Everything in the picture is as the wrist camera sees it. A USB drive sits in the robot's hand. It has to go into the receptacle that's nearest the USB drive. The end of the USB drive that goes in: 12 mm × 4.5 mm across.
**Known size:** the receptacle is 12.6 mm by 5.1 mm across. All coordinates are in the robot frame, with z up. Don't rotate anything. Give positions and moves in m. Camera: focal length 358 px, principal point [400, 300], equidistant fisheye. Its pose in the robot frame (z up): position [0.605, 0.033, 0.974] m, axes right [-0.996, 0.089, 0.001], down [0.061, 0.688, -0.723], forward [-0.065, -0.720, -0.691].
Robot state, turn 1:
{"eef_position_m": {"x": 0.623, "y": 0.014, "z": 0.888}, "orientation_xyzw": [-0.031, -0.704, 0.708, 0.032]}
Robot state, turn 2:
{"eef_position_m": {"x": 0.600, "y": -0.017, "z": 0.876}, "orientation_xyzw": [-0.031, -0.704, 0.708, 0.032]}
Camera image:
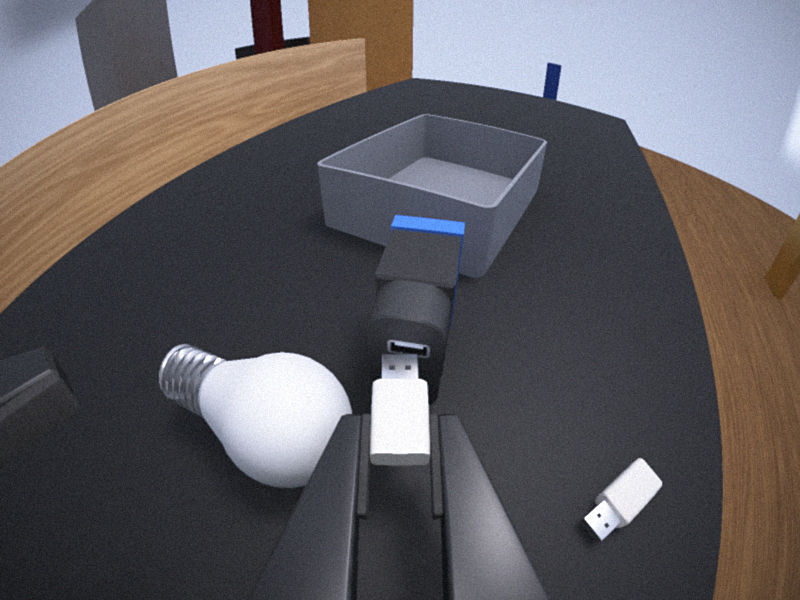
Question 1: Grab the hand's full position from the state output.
{"x": 0.600, "y": -0.017, "z": 0.876}
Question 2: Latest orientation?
[-0.031, -0.704, 0.708, 0.032]
